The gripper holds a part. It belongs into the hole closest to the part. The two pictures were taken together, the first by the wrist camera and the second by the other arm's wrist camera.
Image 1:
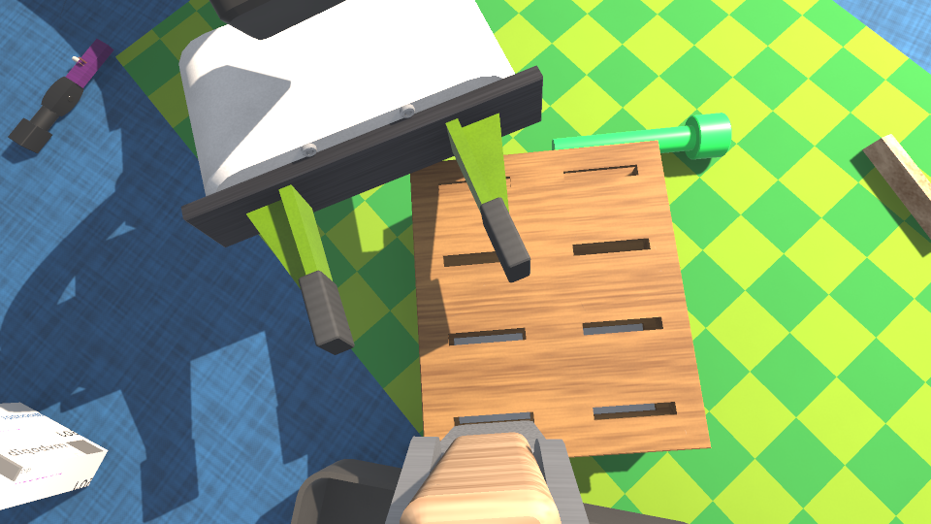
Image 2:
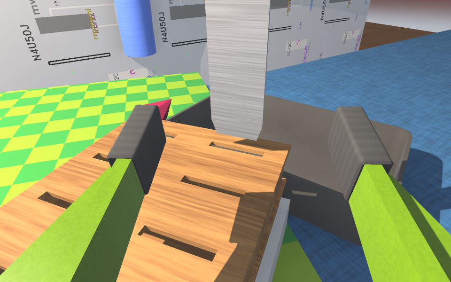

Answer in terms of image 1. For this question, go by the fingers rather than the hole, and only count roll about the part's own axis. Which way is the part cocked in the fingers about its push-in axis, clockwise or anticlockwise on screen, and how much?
anticlockwise, 4.9°
